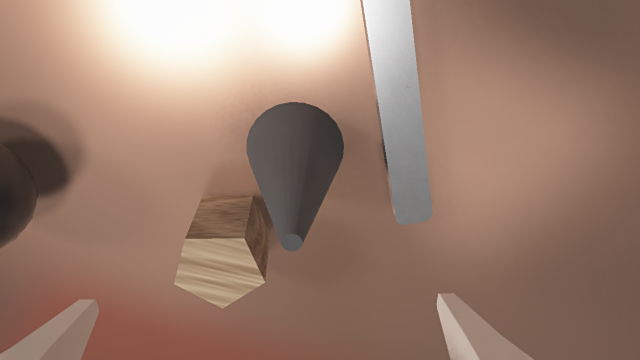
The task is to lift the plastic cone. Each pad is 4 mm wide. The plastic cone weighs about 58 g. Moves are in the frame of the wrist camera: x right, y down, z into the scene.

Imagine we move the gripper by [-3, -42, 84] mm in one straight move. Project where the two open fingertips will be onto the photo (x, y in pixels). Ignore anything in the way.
[179, 162] and [384, 161]

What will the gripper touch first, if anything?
The plastic cone

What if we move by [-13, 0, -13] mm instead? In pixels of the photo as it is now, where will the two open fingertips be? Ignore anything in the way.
[17, 319] and [397, 312]

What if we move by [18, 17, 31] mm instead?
[195, 330] and [467, 325]
